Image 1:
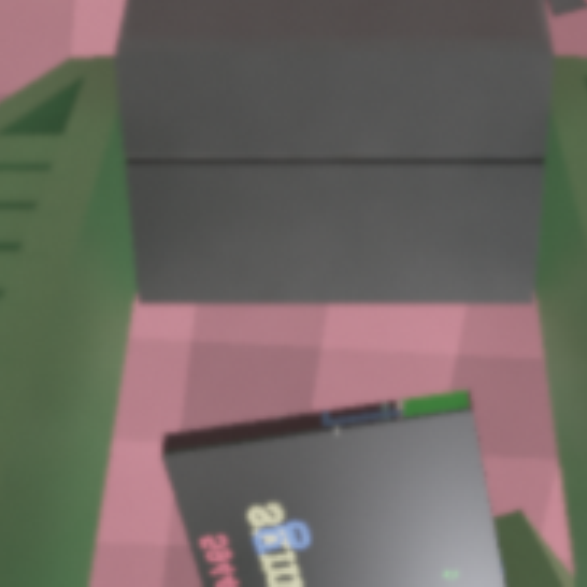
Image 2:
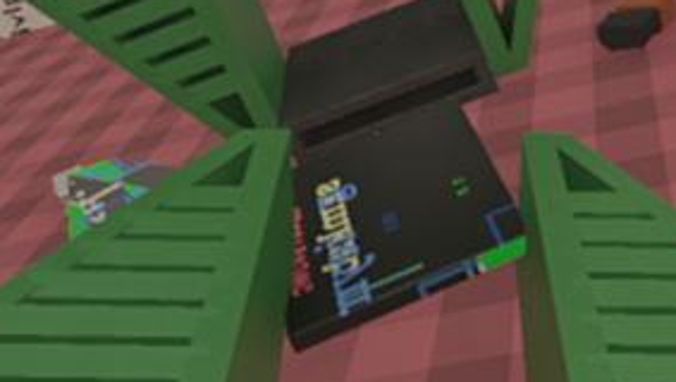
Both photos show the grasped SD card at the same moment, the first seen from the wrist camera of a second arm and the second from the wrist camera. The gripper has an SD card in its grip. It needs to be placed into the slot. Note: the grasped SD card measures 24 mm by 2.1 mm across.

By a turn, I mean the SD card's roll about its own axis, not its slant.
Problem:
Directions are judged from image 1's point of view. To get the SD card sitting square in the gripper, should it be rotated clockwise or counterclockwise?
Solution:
Counterclockwise
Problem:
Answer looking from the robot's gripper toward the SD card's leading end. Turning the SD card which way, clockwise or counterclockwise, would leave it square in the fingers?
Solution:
Clockwise
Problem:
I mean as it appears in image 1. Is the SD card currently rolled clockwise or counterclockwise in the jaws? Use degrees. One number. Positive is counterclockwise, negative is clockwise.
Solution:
-21
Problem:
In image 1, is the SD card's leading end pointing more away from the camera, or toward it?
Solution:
Toward
